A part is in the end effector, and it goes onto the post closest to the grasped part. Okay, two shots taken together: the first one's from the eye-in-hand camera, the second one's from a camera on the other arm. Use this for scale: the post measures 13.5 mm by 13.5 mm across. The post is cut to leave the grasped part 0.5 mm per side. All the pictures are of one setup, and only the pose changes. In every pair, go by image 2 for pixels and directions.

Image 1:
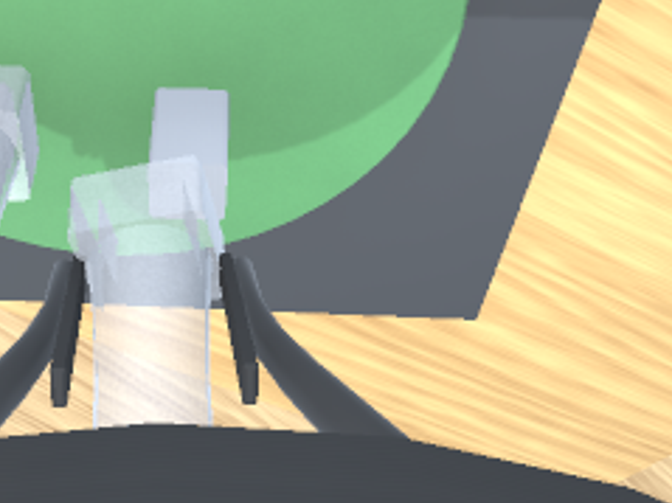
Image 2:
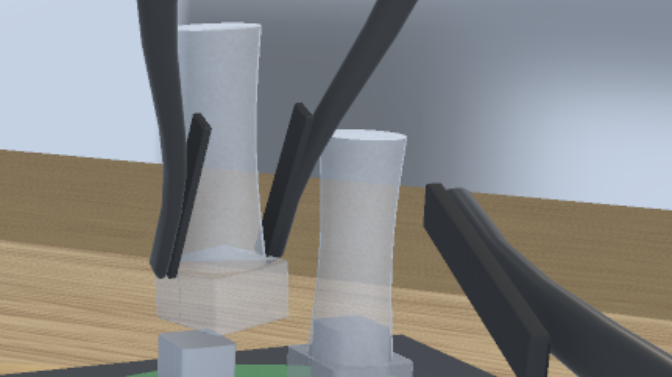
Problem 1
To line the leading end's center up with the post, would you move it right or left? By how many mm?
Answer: Left, 5 mm

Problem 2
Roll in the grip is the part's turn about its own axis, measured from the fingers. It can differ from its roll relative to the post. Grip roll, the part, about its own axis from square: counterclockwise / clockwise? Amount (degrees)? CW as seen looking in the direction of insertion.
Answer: Counterclockwise, 13.7 degrees

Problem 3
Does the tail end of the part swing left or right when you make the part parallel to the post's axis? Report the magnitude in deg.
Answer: Right, 3.8 degrees

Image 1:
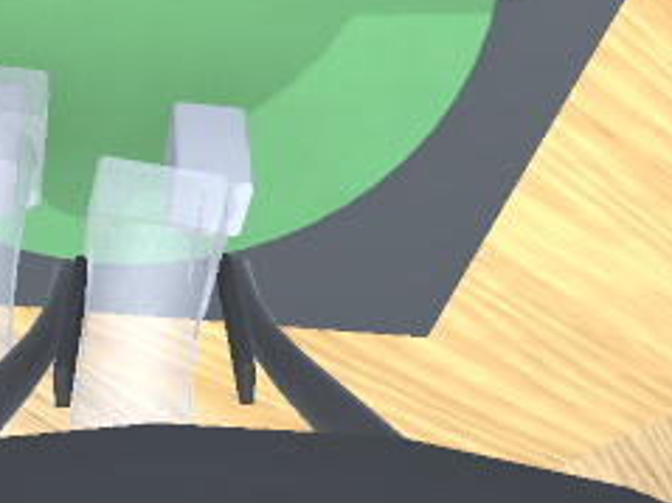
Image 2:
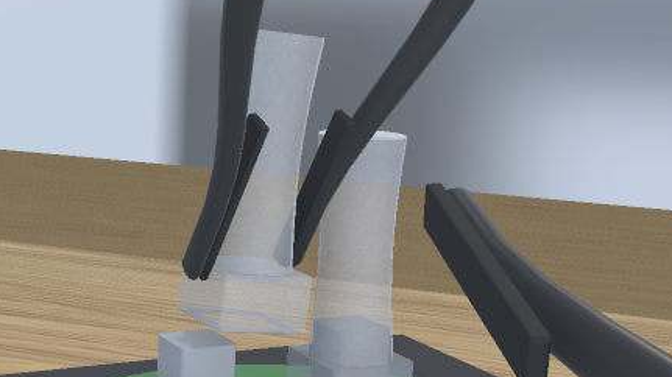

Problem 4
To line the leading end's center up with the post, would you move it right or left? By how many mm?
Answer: Left, 9 mm

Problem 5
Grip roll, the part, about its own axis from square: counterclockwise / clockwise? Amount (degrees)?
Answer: Clockwise, 8.5 degrees

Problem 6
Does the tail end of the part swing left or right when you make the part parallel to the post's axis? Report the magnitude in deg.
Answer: Left, 5.2 degrees

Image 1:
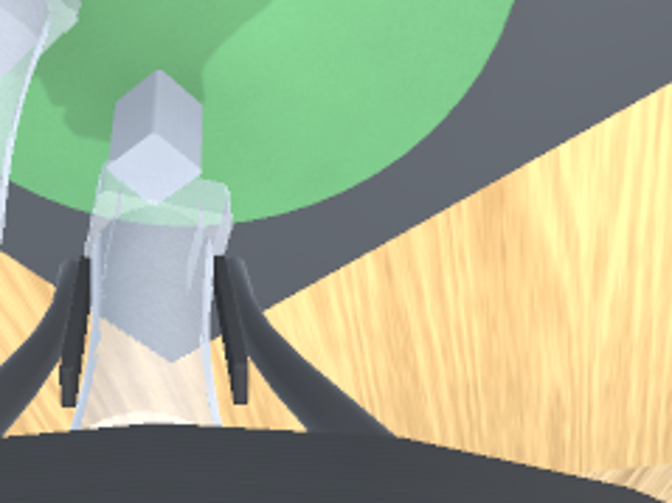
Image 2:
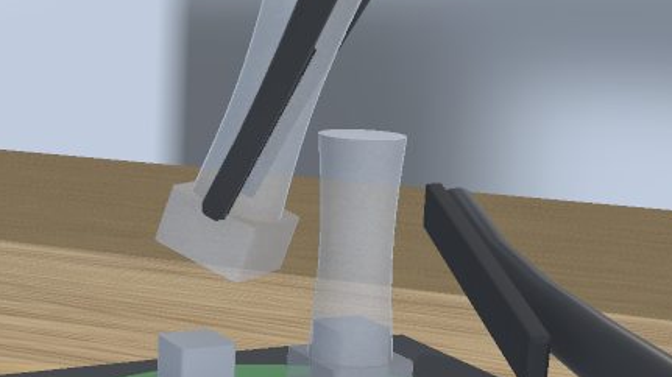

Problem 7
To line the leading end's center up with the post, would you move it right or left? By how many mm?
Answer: Left, 4 mm

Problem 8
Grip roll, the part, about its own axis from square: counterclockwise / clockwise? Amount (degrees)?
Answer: Clockwise, 12.9 degrees

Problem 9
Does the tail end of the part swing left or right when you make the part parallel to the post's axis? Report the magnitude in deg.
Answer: Left, 16.6 degrees

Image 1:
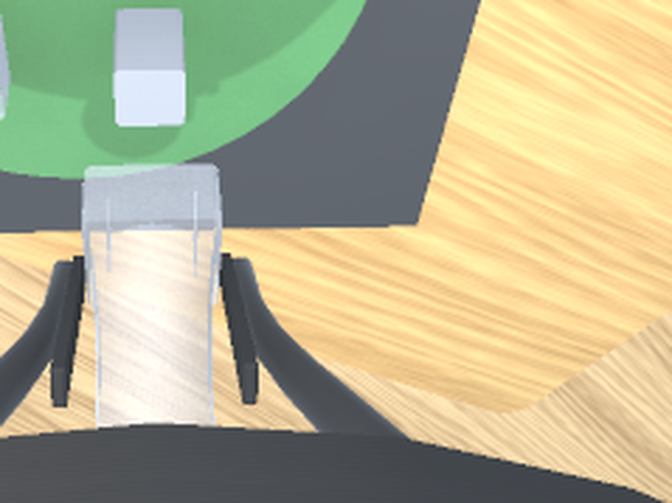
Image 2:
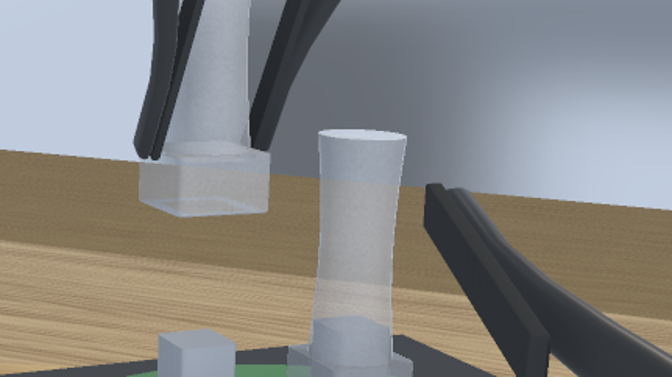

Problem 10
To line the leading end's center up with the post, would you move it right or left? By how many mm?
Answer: 0 mm

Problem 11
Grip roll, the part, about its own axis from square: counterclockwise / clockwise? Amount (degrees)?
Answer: 0.0 degrees

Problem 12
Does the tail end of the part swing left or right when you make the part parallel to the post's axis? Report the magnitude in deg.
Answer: 0.0 degrees

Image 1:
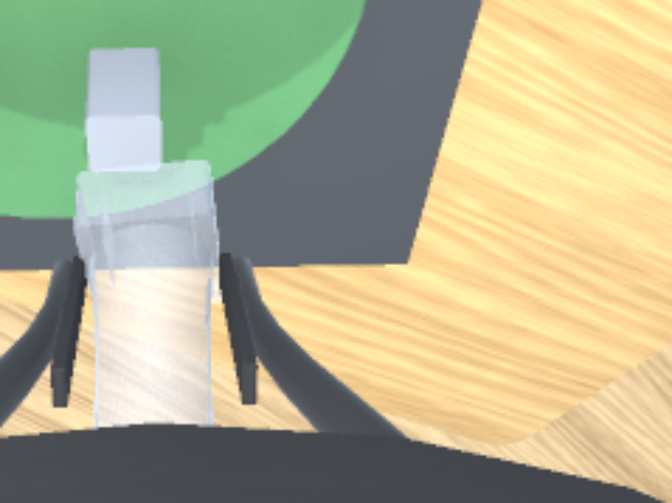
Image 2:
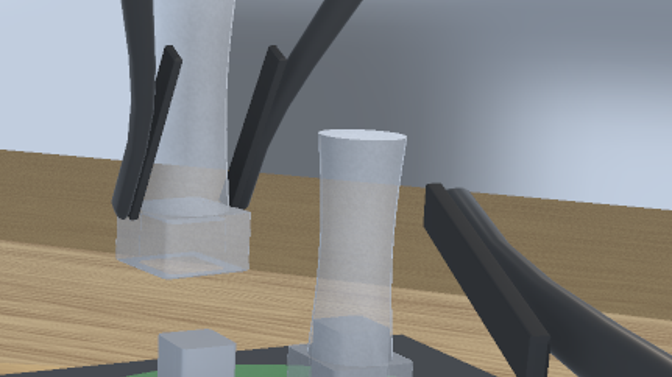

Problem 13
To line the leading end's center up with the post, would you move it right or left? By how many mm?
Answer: Right, 4 mm

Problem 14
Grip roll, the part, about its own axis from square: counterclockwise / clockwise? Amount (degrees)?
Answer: Counterclockwise, 6.6 degrees

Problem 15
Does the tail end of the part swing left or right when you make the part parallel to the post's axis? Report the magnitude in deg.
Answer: 0.0 degrees
